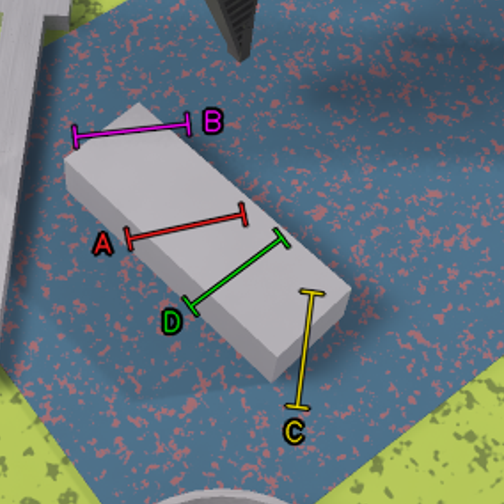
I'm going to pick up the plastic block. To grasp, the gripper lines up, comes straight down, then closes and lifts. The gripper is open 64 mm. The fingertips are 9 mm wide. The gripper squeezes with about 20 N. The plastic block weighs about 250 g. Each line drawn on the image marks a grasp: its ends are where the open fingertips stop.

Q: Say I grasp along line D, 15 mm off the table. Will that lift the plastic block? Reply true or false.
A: true
